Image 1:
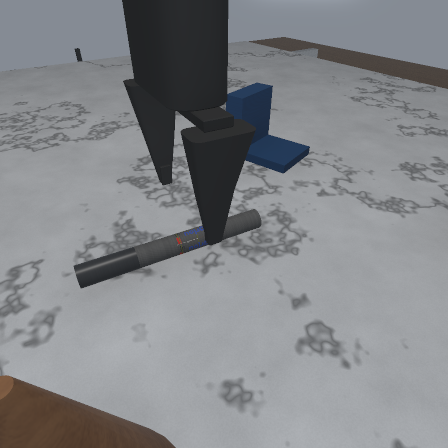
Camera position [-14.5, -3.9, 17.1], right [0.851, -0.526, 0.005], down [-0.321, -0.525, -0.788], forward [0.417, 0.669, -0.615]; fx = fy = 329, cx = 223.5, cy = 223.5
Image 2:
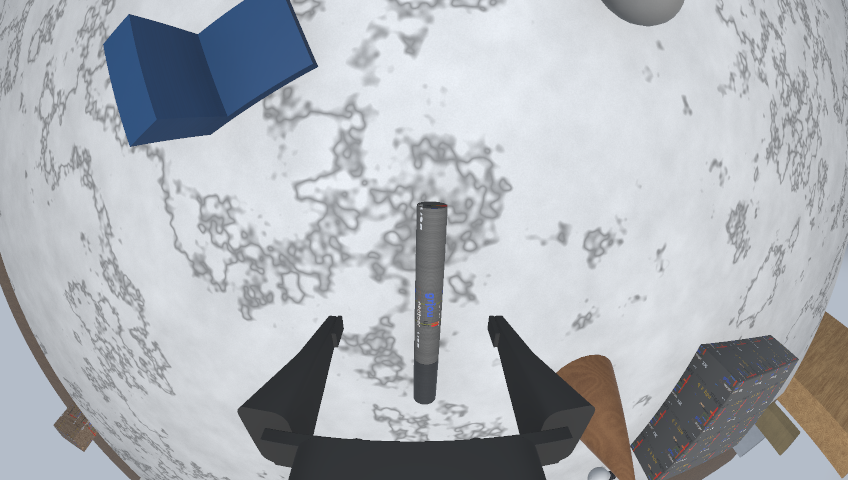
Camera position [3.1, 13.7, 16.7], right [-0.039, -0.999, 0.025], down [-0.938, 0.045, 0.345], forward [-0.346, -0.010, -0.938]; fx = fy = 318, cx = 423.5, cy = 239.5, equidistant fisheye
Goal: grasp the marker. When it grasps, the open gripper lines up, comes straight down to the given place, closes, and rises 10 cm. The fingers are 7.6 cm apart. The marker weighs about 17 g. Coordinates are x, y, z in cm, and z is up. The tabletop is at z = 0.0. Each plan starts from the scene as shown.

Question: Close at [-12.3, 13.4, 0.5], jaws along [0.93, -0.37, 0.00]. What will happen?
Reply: It slips out as the fingers close.

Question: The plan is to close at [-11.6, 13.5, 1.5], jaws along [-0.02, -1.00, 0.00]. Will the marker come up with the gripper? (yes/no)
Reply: no

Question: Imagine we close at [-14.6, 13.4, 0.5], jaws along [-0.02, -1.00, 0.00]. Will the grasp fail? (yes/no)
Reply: no

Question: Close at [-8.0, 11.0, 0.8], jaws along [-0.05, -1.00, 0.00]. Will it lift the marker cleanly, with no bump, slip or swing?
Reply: Yes.

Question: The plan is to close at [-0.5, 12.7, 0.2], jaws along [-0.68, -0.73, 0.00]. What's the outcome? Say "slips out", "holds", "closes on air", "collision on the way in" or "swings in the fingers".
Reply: slips out

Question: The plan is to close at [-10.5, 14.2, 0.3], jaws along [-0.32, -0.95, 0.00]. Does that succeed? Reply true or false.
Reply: true

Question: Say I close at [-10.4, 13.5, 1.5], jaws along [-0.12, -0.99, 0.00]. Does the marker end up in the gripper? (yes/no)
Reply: no

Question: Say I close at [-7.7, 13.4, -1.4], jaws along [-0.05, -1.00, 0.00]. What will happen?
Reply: A finger hits the table on the way in.
